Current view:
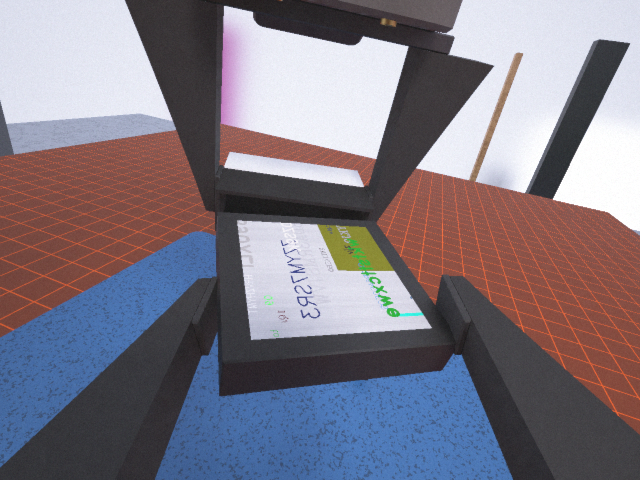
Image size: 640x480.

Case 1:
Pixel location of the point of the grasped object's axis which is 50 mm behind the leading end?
(341, 342)
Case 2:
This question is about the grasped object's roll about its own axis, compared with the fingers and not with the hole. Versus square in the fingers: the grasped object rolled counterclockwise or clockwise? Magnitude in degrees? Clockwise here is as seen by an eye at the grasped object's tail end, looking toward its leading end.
clockwise, 15 degrees
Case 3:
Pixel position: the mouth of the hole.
(294, 220)
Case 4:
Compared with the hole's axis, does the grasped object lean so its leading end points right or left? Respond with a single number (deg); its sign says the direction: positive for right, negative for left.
-10
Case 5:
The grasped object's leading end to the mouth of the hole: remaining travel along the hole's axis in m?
0.0204 m
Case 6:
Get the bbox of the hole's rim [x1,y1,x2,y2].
[218, 193, 369, 243]
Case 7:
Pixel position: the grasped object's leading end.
(299, 230)
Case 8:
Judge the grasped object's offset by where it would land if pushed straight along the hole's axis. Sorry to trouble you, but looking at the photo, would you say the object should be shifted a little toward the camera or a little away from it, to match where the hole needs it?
away
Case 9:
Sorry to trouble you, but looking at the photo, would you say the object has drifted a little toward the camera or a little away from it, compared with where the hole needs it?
toward
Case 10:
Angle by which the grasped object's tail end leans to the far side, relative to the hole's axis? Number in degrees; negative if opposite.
2
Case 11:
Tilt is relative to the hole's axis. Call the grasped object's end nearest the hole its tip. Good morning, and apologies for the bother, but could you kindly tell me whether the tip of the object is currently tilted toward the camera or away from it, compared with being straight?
Toward
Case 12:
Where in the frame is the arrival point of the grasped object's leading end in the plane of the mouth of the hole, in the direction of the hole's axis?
(297, 203)
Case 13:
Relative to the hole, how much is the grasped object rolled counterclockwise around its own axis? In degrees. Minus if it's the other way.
-2
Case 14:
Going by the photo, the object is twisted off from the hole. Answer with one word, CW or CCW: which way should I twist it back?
CCW
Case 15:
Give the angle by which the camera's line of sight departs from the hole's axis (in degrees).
32 degrees
